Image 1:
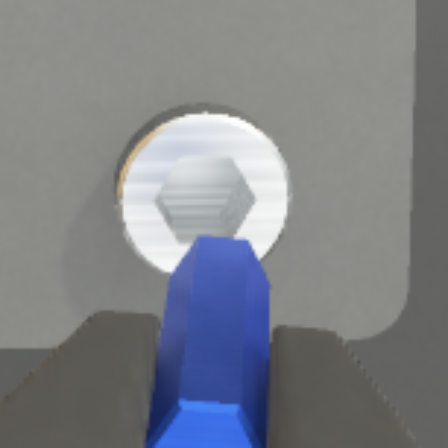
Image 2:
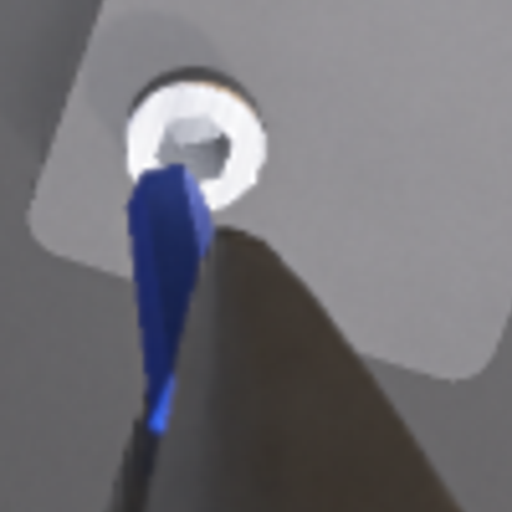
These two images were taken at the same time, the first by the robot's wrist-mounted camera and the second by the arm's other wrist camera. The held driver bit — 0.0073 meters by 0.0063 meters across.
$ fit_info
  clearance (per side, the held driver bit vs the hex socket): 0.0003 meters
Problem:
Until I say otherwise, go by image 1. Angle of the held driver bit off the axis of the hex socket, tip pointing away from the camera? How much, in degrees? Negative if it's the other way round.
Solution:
4
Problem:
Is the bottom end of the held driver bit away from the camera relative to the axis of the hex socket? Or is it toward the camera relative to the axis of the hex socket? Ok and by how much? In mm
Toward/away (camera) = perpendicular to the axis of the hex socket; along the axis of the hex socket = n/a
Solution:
2.6 mm away
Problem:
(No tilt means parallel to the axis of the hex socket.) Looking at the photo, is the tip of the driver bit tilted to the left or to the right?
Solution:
To the right.
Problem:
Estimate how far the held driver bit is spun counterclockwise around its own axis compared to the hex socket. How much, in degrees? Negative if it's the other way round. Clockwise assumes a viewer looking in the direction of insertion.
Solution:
-4
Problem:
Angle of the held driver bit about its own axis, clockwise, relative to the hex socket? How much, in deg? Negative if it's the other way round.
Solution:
4
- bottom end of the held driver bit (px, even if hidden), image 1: [220, 277]
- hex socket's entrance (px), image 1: [205, 200]
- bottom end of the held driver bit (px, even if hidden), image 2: [165, 198]
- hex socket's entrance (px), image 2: [194, 150]
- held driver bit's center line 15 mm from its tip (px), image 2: [177, 268]
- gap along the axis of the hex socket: 11.1 mm
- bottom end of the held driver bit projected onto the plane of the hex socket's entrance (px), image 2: [166, 141]
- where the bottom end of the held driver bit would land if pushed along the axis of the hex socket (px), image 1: [205, 235]
